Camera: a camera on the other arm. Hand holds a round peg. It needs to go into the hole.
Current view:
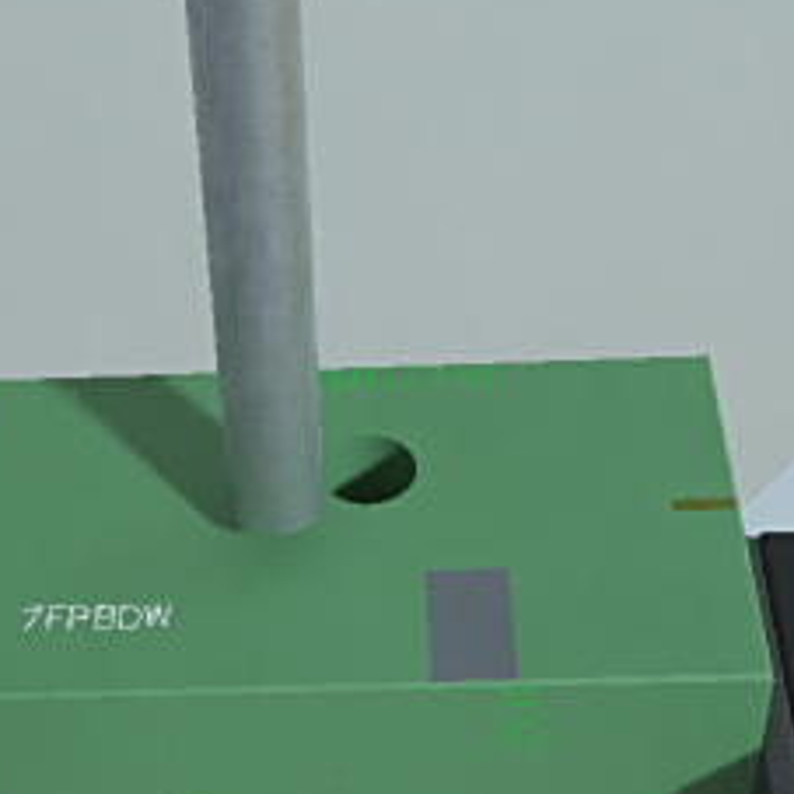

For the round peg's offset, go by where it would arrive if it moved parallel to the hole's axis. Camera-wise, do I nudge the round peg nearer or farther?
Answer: farther
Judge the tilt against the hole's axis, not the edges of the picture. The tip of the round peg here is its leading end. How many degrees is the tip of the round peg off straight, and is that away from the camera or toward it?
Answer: 5°, toward the camera
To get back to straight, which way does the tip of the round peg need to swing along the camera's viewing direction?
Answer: Away from the camera
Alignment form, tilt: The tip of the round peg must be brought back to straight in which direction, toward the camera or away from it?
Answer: The tip must be brought back 5° away from the camera.
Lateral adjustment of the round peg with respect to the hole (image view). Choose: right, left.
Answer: Right
